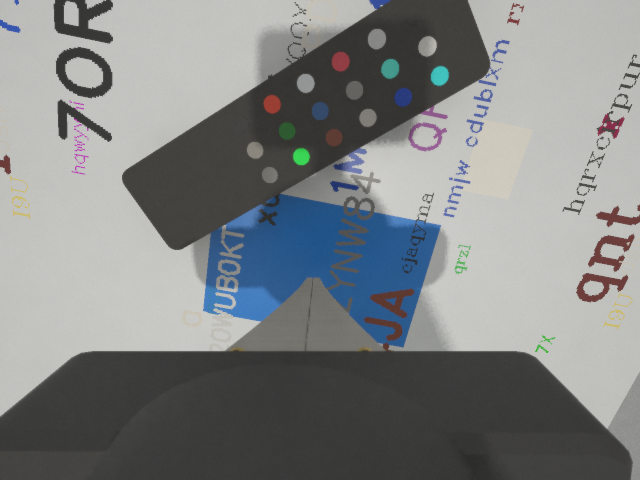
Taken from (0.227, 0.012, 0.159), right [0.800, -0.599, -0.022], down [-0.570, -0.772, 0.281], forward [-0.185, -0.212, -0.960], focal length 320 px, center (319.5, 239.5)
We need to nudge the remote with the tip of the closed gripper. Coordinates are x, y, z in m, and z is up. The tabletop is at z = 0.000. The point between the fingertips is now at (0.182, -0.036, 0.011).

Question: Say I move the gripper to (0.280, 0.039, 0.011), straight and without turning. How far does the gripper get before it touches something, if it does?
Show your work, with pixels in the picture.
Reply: Path of the gripper's tip: (313, 282) to (395, 4)
Height above the table: 0.011 m to 0.011 m
After 0.059 m, a finger hits the remote at (339, 159).
Answer: About 0.059 m
